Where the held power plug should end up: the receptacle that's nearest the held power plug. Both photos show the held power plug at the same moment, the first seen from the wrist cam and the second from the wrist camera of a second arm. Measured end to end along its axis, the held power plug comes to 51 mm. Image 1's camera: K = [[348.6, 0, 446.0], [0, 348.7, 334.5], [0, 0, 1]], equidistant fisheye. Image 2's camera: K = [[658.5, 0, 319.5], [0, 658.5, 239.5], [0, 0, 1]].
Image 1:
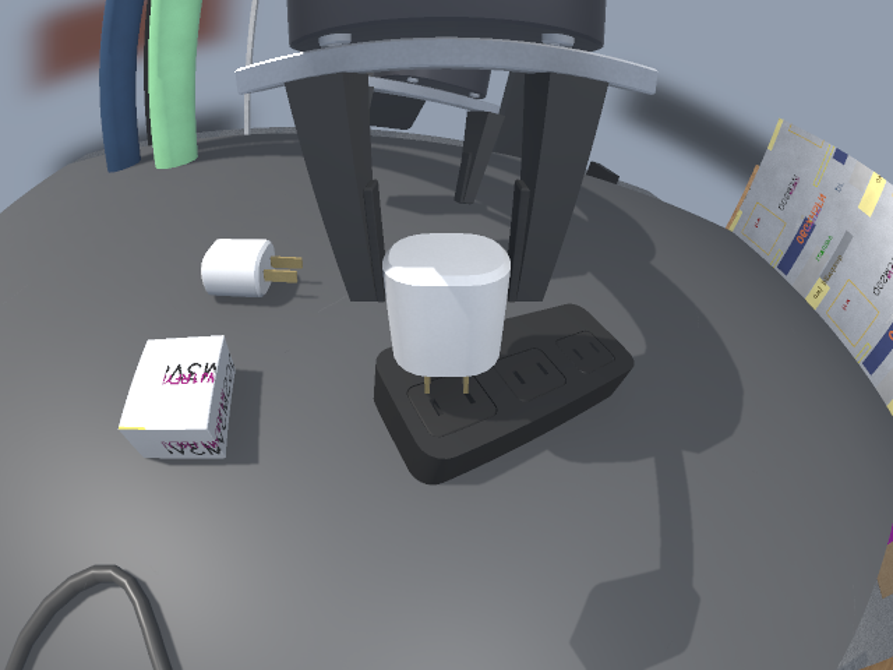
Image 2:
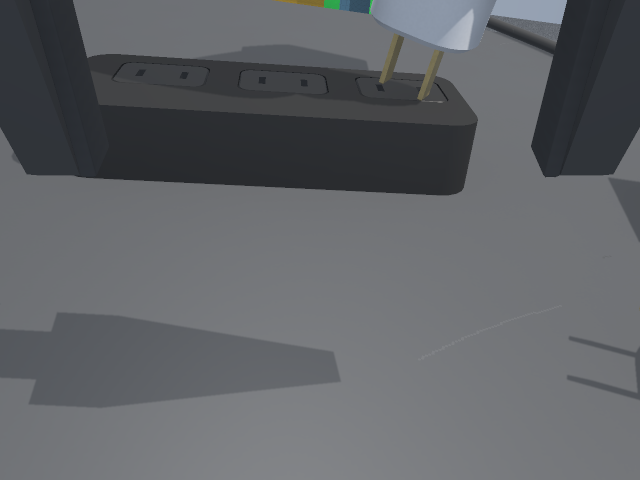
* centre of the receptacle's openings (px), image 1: [452, 401]
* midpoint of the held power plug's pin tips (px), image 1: [446, 387]
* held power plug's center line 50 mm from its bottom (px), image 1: [446, 254]
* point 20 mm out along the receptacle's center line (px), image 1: [466, 361]
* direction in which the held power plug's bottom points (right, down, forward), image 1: [0.00, 0.75, 0.66]
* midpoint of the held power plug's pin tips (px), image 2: [403, 89]
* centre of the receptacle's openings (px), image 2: [400, 89]
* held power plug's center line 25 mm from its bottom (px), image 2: [431, 7]
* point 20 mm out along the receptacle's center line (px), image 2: [410, 22]
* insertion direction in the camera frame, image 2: [-0.08, 0.86, 0.50]
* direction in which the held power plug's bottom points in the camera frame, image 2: [-0.24, 0.78, 0.58]
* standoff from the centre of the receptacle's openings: 2 mm
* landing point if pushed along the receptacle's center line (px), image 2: [402, 94]
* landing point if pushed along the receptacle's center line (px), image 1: [445, 389]
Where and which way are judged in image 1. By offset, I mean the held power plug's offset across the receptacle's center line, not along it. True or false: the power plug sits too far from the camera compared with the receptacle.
True
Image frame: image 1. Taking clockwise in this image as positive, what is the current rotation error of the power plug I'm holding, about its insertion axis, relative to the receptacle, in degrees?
+30°
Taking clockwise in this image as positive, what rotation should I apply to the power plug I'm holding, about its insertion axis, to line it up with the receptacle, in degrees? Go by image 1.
-30°
